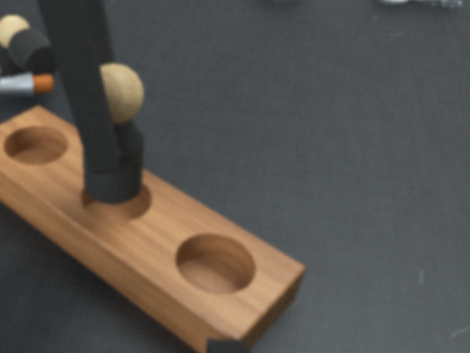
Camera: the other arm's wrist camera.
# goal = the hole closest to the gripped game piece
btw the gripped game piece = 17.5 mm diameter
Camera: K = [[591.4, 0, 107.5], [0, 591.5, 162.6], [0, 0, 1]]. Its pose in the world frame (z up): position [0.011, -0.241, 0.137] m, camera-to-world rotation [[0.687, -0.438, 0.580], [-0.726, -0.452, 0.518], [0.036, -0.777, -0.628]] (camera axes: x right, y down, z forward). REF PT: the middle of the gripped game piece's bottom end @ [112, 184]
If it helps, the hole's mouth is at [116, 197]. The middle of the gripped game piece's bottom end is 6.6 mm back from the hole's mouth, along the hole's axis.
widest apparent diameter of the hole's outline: 72 px
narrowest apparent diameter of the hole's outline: 48 px
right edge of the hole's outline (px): [152, 199]
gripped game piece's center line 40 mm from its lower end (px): [113, 70]
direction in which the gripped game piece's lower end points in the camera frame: [0.00, 0.75, 0.66]
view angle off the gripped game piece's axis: 46°
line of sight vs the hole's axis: 48°
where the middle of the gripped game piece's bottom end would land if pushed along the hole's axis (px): [112, 201]
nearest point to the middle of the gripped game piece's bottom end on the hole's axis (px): [117, 180]

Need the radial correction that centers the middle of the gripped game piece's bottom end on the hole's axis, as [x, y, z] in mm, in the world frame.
[2.3, 0.3, 0.0]

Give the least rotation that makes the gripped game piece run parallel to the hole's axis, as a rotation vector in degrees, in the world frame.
[0, 3, 0]

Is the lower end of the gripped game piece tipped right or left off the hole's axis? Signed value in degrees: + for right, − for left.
2

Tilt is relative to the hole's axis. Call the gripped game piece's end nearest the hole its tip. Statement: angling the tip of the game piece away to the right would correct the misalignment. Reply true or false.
false

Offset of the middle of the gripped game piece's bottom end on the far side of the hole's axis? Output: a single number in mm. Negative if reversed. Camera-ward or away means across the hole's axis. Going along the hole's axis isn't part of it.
-2

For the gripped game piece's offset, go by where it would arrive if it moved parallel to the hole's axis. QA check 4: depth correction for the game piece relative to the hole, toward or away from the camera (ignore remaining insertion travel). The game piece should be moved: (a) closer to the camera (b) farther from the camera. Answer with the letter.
b

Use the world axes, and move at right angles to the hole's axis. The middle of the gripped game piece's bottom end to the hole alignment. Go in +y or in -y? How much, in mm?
0 mm
